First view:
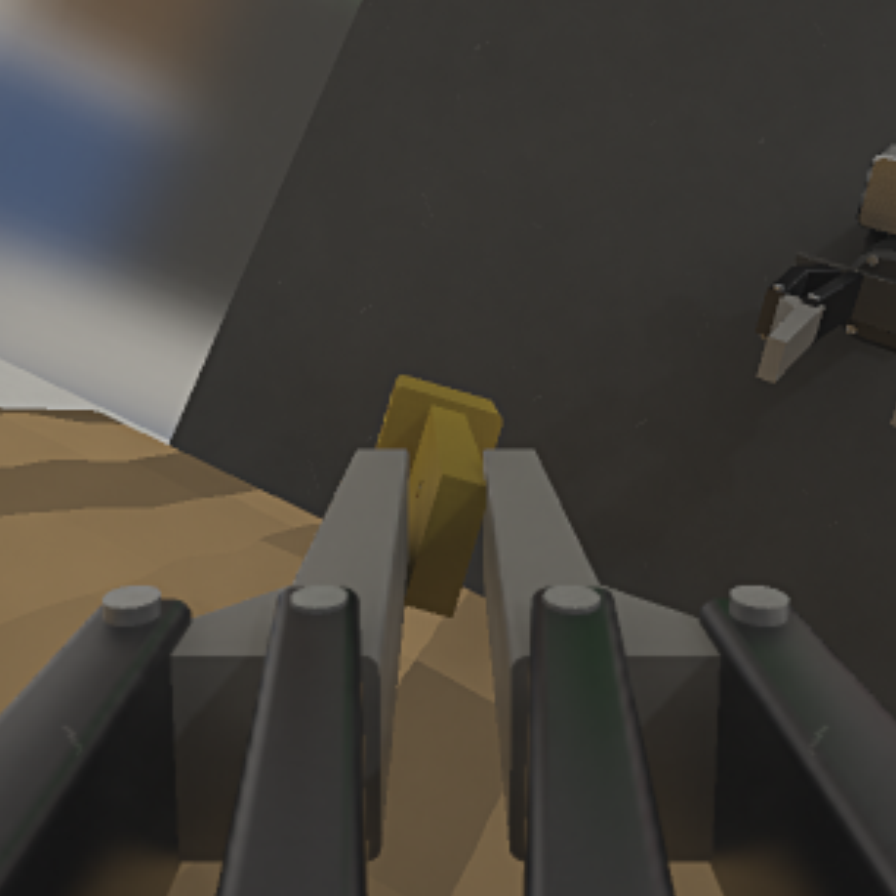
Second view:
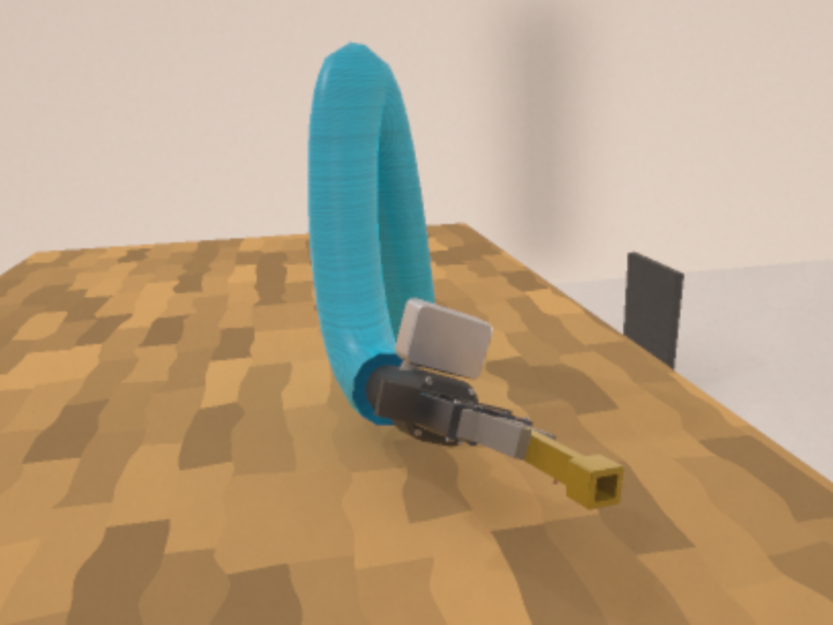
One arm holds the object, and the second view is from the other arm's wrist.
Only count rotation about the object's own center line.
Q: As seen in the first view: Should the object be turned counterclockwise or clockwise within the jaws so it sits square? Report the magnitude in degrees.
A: Counterclockwise, 17°
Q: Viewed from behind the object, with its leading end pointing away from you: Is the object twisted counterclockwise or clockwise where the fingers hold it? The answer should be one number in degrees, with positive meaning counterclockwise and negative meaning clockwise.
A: -17
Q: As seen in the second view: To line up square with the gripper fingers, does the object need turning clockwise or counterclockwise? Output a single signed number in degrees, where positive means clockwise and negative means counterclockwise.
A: 17
